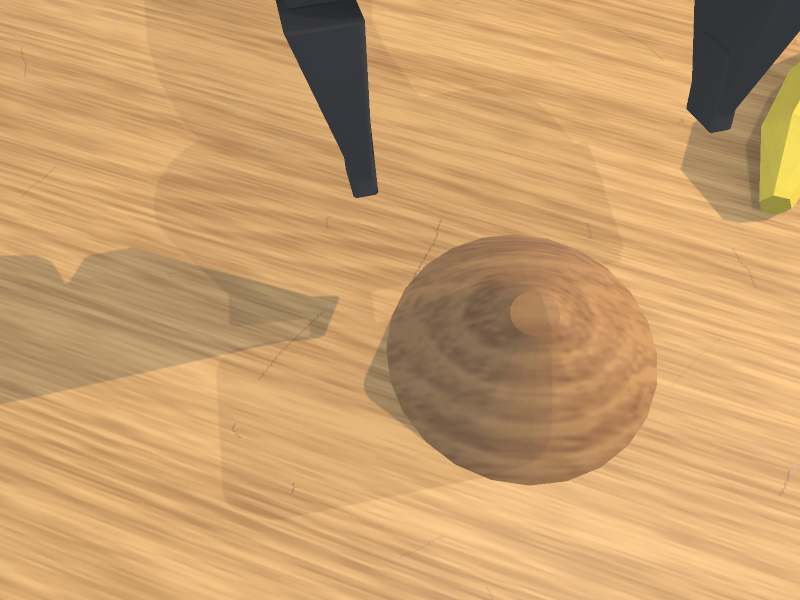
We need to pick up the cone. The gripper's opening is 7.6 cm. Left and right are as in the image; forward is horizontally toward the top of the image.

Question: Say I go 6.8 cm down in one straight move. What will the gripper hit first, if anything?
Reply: The table
